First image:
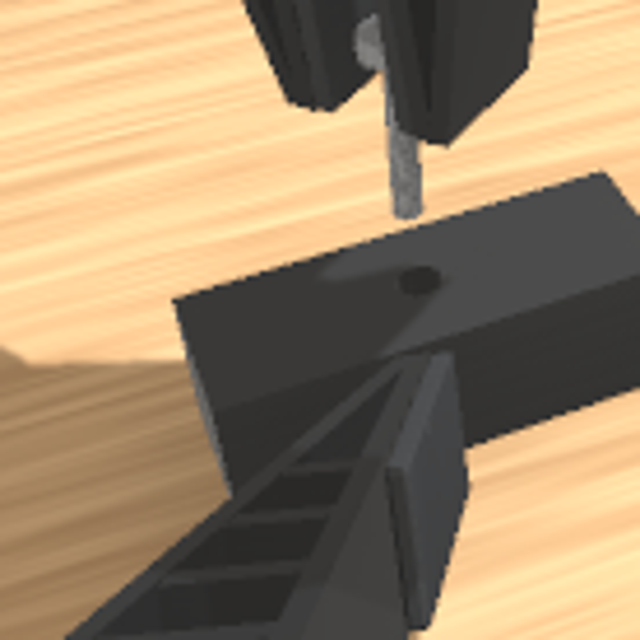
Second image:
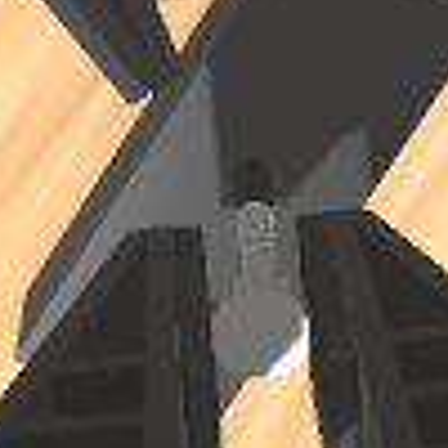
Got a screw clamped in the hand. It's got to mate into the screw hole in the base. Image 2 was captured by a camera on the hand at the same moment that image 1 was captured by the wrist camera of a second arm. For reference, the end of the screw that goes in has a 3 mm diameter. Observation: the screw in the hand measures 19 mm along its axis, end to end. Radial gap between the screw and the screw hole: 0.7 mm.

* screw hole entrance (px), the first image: (419, 280)
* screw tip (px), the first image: (407, 212)
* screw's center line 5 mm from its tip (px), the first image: (404, 167)
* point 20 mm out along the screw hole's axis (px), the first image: (394, 107)
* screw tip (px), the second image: (255, 218)
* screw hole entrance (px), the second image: (253, 187)
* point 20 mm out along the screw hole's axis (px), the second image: (264, 278)
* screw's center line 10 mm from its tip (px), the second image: (258, 274)
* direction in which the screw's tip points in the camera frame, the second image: [0.02, -0.30, 0.96]
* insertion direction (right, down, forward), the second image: [-0.01, -0.23, 0.97]
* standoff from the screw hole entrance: 0.0086 m
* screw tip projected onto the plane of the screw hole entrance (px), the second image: (251, 182)
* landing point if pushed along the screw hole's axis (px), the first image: (418, 283)
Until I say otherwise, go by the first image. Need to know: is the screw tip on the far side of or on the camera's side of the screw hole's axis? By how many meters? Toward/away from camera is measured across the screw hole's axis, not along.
0.0004 m to the camera's side
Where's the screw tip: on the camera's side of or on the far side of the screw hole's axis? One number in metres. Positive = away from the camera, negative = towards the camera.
-0.0004
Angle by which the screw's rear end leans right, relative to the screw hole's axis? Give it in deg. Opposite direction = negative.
4
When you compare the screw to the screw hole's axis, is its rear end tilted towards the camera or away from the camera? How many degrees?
2° away
